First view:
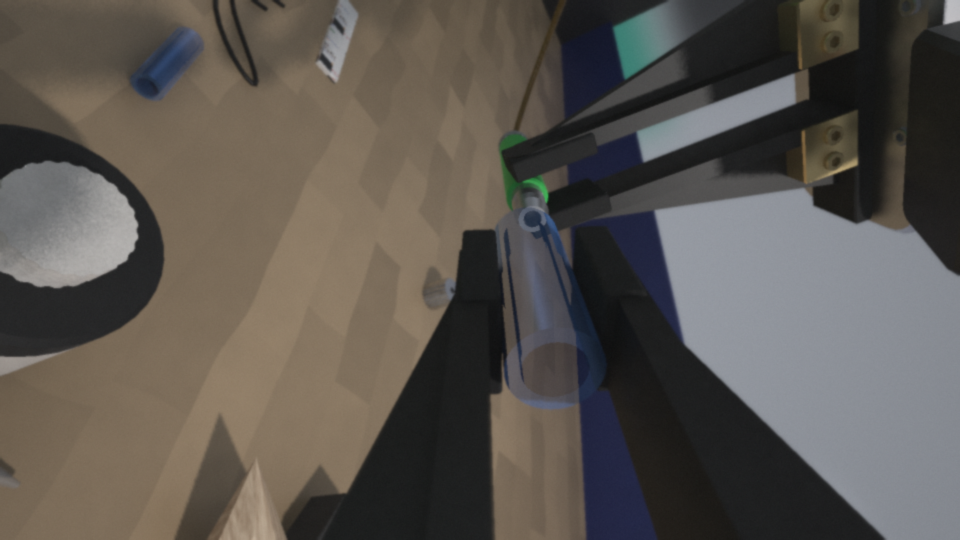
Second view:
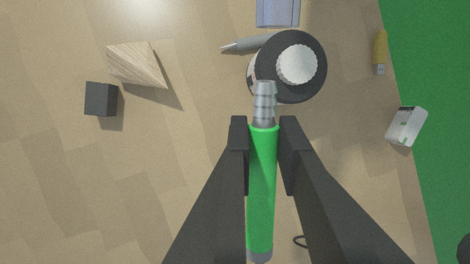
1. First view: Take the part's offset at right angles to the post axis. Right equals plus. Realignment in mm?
2.7 mm
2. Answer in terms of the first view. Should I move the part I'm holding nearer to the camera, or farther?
I should move it farther.
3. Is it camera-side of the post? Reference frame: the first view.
Yes.
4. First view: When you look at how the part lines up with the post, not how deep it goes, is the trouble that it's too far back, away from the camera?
No
